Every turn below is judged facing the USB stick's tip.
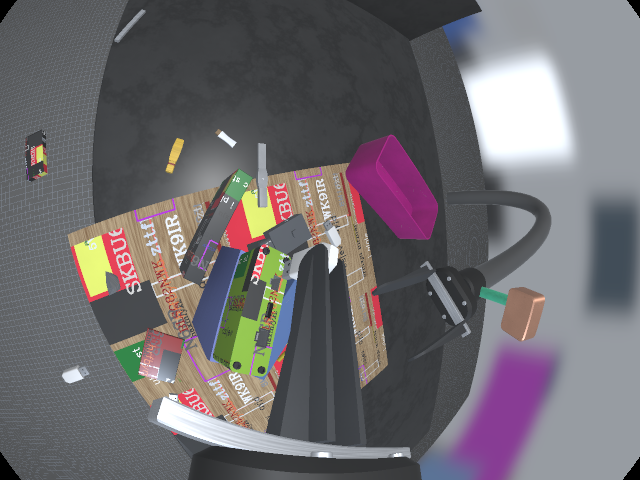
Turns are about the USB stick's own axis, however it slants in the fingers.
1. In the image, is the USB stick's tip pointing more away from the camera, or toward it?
Away

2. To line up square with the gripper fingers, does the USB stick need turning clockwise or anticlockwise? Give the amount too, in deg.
13° anticlockwise

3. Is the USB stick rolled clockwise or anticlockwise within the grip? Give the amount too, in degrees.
13° clockwise
